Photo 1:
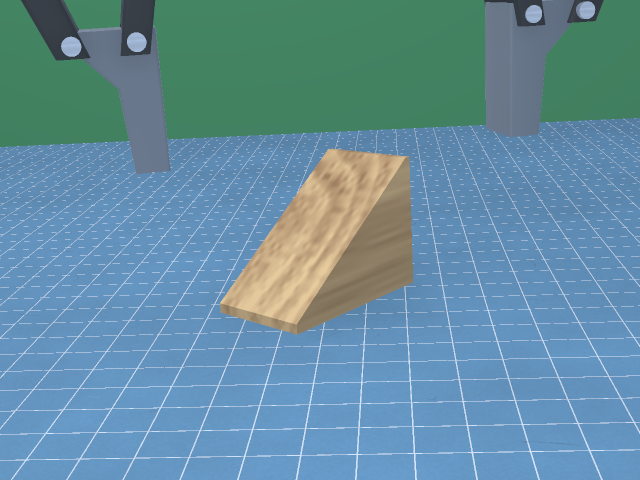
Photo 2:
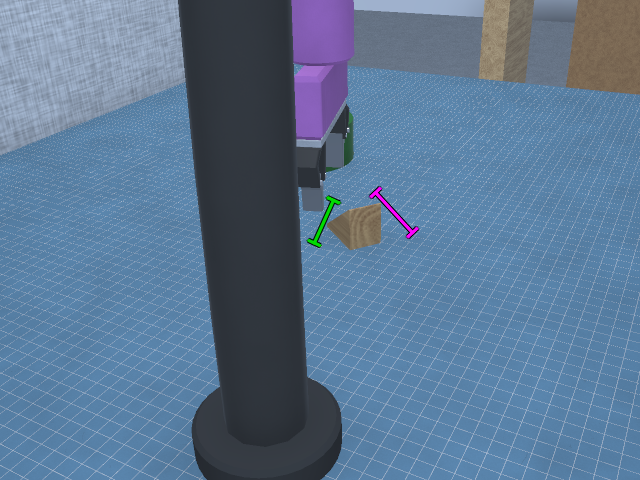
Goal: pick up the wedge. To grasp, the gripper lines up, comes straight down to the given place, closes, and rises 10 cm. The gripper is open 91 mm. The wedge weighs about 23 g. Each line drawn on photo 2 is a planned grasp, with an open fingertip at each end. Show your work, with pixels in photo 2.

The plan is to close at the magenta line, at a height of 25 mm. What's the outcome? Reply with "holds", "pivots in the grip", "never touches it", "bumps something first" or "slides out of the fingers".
Open fingertips: (375, 192) and (412, 232)
Way in: clear.
Between the pads: nothing. They close 7 mm to the side of it.
Answer: never touches it
